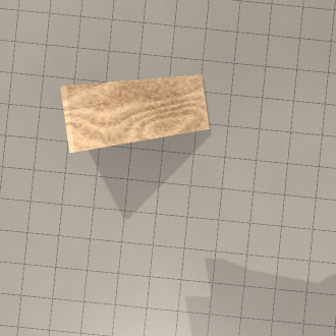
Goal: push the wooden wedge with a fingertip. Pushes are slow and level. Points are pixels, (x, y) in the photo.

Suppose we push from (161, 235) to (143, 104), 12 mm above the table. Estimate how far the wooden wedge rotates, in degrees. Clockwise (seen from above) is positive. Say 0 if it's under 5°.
-54
